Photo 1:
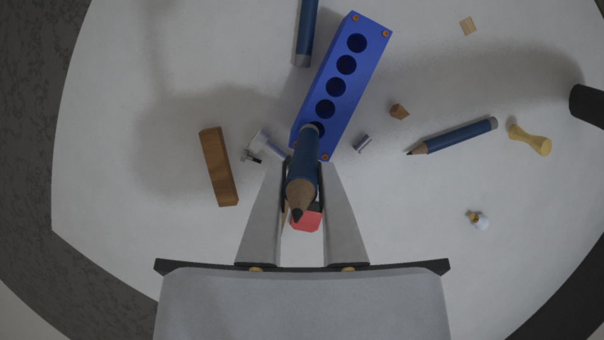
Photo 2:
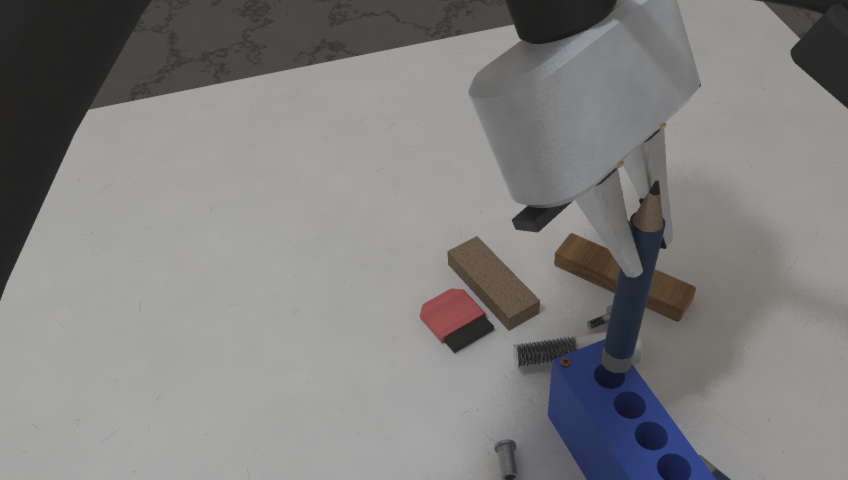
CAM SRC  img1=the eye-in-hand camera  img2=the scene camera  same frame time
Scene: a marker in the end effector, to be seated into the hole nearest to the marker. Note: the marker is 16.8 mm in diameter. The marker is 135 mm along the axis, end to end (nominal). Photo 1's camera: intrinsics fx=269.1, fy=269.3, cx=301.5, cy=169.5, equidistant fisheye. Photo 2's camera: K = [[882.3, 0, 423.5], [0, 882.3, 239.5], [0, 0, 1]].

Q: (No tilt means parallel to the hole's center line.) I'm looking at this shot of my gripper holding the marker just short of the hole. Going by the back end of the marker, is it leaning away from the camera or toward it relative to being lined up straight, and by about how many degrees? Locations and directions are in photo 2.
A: Away from the camera, 3°
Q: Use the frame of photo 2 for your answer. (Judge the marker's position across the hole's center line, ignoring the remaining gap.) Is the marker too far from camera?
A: Yes
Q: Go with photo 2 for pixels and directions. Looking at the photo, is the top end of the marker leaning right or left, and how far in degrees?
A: Right, 2°
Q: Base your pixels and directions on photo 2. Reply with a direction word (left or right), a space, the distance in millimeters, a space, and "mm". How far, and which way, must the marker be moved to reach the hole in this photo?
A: left 2.3 mm
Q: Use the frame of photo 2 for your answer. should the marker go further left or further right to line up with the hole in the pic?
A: further left
